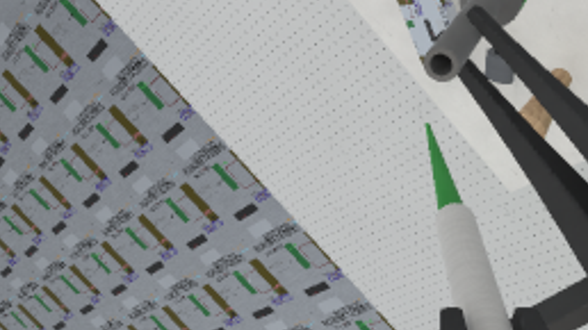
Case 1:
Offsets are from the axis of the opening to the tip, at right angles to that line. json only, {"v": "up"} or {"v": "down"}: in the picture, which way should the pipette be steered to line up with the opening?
{"v": "up"}
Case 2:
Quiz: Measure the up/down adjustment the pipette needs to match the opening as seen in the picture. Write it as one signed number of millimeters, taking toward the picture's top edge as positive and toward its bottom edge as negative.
+6.5 mm
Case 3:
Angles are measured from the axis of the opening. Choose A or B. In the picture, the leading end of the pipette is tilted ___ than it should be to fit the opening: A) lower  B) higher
A
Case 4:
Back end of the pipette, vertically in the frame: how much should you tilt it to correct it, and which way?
6°, down
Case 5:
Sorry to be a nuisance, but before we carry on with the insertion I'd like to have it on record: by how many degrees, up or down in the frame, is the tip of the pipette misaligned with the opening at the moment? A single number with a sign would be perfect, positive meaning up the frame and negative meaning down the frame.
-6°
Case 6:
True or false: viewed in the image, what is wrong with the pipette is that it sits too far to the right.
True
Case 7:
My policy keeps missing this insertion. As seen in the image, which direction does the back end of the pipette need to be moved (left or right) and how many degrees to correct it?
Left, 20 degrees
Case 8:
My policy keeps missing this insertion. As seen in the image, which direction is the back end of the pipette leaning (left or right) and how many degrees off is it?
Right, 20 degrees
